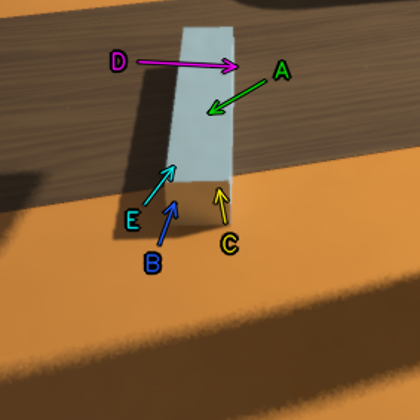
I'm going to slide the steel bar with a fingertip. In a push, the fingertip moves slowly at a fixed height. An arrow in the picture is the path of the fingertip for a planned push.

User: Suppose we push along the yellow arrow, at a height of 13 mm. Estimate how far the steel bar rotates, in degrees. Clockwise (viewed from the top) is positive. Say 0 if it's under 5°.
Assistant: 0

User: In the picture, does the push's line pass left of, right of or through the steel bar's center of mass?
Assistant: Through it

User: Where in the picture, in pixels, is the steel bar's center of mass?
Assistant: (204, 114)

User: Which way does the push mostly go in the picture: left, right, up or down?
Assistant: up
